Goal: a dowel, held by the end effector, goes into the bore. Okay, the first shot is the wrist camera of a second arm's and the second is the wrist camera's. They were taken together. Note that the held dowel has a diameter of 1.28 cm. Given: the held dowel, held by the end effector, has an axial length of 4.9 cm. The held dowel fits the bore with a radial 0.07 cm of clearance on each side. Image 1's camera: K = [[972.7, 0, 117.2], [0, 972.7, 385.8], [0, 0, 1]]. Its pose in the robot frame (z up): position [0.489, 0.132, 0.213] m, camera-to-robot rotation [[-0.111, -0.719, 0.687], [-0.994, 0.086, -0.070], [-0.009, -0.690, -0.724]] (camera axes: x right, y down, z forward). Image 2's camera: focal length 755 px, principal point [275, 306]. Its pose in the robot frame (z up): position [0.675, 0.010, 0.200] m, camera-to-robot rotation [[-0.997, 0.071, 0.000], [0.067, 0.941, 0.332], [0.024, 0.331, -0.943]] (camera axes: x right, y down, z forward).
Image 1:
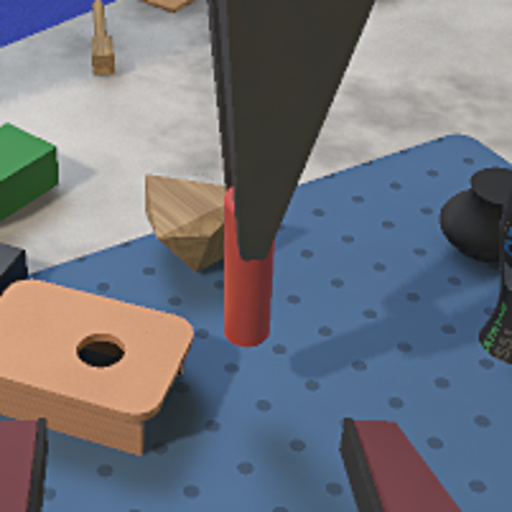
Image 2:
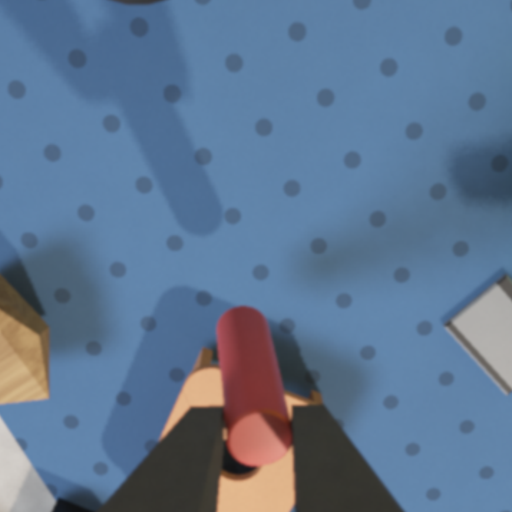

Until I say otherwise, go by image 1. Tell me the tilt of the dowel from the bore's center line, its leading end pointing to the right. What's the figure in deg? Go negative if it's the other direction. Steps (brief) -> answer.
Leading end at [246, 331]
20 mm back along its center line: [248, 281]
If it were straight, that would be at [253, 276]
The difference has a component of 5.2 px to the left
At about 3.8 px/mm, that's 5.2 / 3.8 = 1.4 mm
Its tail end leans asin(1.4 / 20) = 4° that way, so its leading end points to the right
So: 4
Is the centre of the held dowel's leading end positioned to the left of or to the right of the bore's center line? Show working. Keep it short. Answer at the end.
Leading end at [246, 331], bore at [100, 350]
Gap along the axis ≈ 7.1 mm
Pushed straight in, it lands at [244, 349]
Its miss has a component of 143.6 px to the right
Scale that way ≈ 3.5 px/mm
Offset = 143.6 / 3.5 = 41.0 mm
So: right
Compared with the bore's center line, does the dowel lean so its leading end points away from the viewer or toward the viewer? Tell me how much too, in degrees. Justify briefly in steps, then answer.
If it were straight, the dowel would be seen about 47° from end-on
It's seen about 42° from end-on
Its tail end leans 47 - 42 = 5° toward the viewer, so its leading end points away from the viewer
So: away, 5 degrees
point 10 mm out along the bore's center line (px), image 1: [100, 324]
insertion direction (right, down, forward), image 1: [0.01, 0.69, 0.72]
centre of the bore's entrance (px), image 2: [238, 458]
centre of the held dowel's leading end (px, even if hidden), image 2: [242, 328]
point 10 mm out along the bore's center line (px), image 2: [237, 478]
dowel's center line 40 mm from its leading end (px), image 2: [256, 414]
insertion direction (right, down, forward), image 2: [-0.02, -0.33, 0.94]
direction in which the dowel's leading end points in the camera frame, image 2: [-0.11, -0.40, 0.91]
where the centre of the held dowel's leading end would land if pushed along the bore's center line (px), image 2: [242, 318]
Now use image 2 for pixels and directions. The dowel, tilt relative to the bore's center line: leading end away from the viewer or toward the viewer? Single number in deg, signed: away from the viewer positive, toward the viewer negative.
-4
